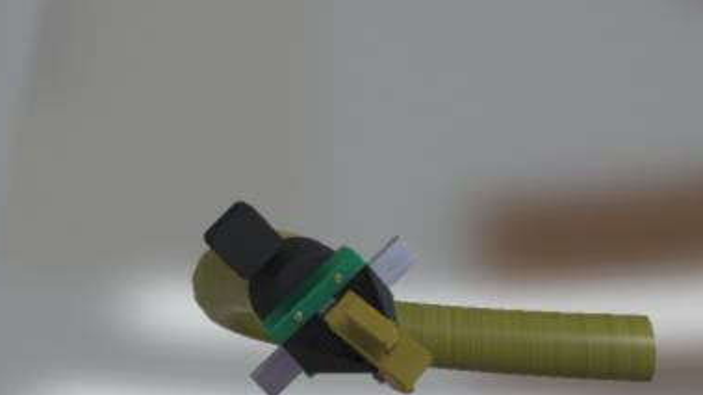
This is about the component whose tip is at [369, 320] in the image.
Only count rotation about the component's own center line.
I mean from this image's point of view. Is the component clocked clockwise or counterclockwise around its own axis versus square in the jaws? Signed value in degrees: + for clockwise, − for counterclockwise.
-6
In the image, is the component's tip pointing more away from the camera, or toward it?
toward
